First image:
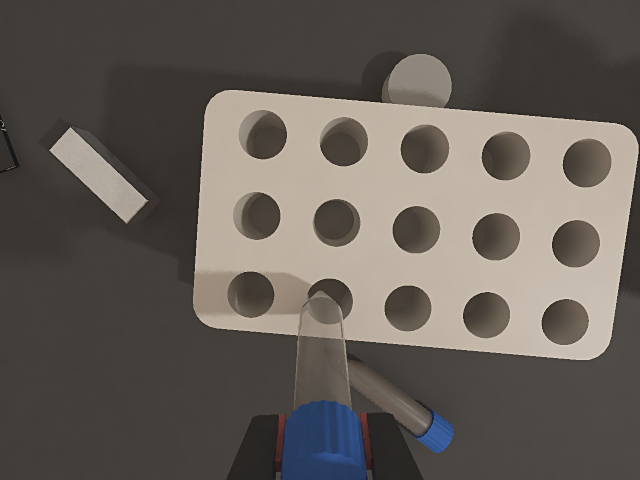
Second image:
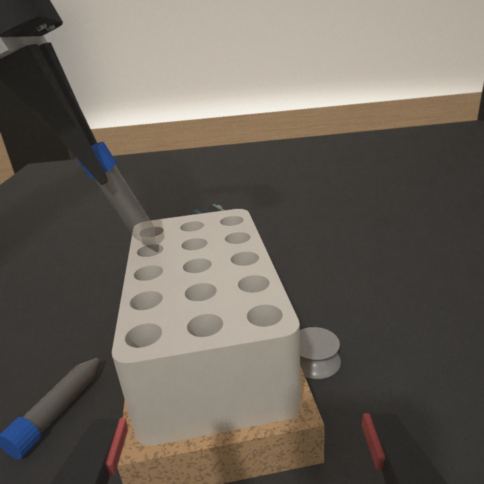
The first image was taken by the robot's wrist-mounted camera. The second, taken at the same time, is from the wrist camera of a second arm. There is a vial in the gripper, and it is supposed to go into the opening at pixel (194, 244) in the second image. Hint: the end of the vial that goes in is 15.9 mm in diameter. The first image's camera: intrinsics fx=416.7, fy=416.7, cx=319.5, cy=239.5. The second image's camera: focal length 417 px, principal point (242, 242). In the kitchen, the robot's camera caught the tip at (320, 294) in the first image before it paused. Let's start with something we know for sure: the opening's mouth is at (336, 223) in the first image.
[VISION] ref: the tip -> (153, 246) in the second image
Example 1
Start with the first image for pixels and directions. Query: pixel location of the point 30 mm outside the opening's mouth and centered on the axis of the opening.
(339, 226)
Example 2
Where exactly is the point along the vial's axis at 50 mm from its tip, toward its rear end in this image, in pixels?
(322, 385)
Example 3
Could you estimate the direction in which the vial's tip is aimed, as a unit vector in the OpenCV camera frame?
[-0.01, -0.41, 0.91]
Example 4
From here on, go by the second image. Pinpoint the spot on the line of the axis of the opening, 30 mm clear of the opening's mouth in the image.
(188, 205)
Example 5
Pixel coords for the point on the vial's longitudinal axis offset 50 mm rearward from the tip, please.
(116, 189)
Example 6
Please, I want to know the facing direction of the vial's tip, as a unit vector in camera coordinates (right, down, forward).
[0.40, 0.77, 0.50]
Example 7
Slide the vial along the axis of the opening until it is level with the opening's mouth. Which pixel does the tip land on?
(154, 247)
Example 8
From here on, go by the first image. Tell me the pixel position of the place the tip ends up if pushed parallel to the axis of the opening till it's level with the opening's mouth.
(320, 294)
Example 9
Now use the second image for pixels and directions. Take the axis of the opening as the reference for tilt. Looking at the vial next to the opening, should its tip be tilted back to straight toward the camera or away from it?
Its tip should be tilted back toward the camera.
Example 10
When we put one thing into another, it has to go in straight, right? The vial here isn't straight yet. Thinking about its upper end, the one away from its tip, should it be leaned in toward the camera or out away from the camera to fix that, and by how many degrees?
Out away from the camera, 2 degrees.
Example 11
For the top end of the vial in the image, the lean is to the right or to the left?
left
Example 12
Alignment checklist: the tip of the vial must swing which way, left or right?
left
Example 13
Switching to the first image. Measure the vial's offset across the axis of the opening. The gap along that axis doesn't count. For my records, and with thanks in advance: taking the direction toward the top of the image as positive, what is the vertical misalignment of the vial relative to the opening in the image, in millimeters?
-29 mm
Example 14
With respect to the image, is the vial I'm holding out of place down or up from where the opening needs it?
down
